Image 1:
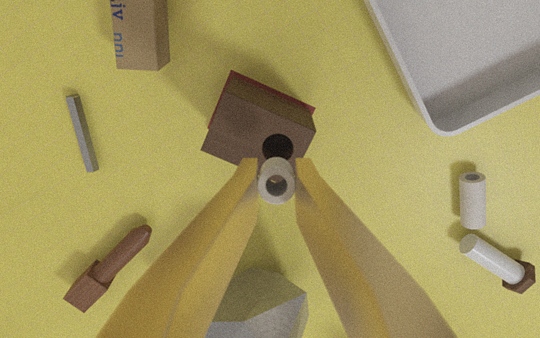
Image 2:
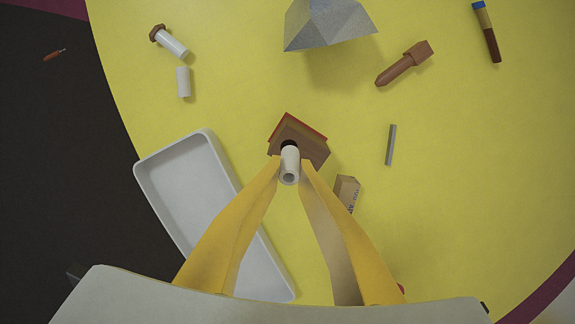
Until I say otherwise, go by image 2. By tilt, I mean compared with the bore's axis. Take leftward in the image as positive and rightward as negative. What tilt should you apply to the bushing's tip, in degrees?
2°

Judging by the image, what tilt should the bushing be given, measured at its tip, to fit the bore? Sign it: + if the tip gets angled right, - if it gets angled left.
-2°

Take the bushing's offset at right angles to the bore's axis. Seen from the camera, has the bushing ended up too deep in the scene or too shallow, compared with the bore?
Too shallow

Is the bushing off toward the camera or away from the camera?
toward the camera

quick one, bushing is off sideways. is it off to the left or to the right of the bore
to the right

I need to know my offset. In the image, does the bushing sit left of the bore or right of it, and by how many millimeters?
Right of it, 1 mm

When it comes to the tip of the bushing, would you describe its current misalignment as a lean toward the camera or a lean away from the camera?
Toward

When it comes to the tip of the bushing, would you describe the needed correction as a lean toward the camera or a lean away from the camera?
Away
